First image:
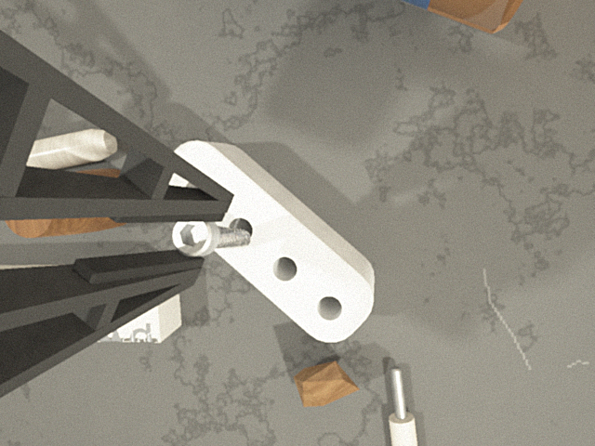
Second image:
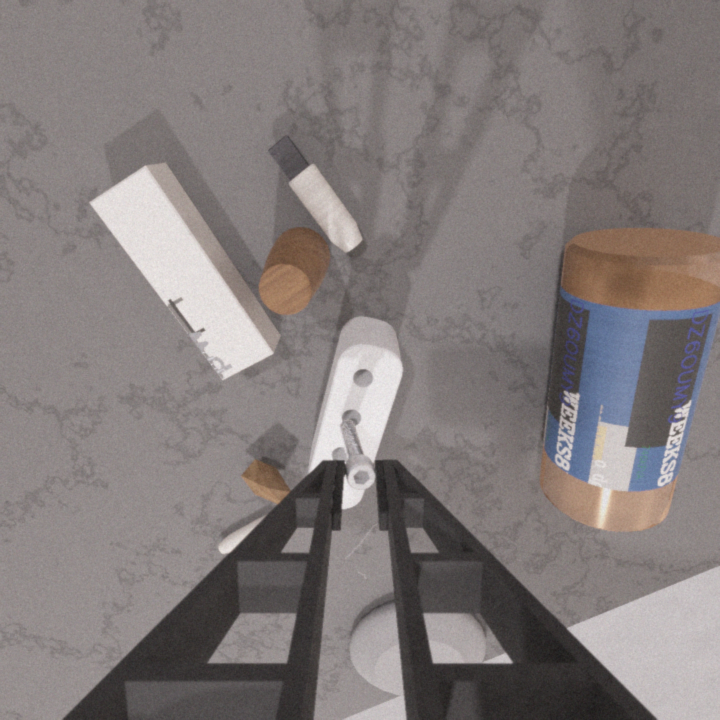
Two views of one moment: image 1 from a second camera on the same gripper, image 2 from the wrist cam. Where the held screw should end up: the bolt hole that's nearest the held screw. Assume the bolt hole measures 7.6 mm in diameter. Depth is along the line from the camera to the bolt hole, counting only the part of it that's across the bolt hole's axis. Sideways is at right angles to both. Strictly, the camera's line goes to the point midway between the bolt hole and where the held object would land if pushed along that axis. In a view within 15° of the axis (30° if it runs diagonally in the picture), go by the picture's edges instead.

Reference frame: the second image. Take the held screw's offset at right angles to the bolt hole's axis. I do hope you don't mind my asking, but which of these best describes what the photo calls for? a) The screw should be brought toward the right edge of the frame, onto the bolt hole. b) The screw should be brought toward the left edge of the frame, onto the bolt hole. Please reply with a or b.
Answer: a

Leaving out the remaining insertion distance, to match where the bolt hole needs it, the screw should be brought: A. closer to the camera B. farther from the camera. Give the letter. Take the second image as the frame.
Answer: A

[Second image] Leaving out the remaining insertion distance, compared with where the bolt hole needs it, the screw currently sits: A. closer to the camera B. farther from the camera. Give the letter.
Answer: B

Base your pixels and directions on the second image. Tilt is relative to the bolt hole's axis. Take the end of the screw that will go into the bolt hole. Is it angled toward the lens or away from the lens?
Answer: Away from the lens

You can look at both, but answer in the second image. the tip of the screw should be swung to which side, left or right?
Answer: right

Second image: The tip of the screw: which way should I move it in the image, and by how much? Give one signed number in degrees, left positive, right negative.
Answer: -8°
